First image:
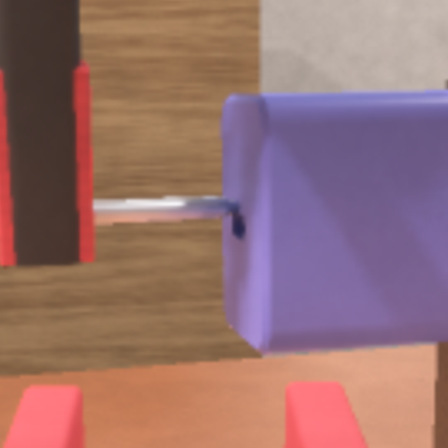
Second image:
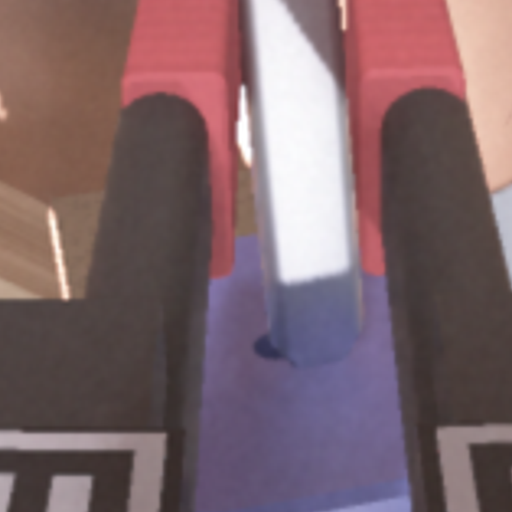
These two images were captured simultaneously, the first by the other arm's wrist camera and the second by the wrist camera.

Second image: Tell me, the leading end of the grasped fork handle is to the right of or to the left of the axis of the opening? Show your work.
Leading end at (319, 358), opening at (305, 340)
Gap along the axis ≈ 0.3 mm
Pushed straight in, it lands at (319, 360)
Its miss has a component of 12.9 px to the right
Scale that way ≈ 8.49 px/mm
Offset = 12.9 / 8.49 = 1.5 mm
=> right

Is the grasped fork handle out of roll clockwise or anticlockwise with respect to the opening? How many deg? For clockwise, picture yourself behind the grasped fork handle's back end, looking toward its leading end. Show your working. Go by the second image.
Across its leading end, its midline runs from (291, 364) to (346, 352)
Matched to the opening, that would run from (291, 364) to (346, 353)
So it's rolled about 1° anticlockwise
=> anticlockwise, 1°

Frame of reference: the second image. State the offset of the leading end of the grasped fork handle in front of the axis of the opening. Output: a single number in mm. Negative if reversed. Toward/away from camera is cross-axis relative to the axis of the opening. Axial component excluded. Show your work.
The second image: leading end at (319, 358), opening at (305, 340)
The first image: leading end at (236, 206), opening at (238, 225)
Let g be the gap along the axis, d the offset away from the second image's camera, and s the offset to the right in the second image
s ≈ 1.5 mm
In the second image it looks -2.2 mm out along the axis: 0.81 g + 0.58 d = -2.2
In the first image it looks -4.4 mm across the axis (down is positive): 0.95 d - 0.32 s = -4.4
Solving: g = 0.2 mm, d = -4.1 mm
=> 4.1

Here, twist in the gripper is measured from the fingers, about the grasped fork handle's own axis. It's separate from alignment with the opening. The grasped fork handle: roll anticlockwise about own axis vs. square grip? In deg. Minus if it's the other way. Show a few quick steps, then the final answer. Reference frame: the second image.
Across its leading end, its midline runs from (291, 364) to (346, 352)
Square in the fingers, that would run from (290, 360) to (347, 356)
So it's rolled about 13° anticlockwise
=> 13

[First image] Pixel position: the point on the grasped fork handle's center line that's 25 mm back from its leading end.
(127, 211)

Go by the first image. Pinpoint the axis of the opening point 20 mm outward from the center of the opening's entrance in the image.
(151, 229)

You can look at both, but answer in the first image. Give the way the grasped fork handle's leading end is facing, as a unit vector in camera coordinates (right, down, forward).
[0.97, -0.08, 0.23]

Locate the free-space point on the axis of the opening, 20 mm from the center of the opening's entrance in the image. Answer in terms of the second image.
(297, 196)

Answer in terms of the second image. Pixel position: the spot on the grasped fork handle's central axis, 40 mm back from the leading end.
(291, 50)

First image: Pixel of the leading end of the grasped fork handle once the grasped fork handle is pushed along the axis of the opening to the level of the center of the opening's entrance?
(237, 206)
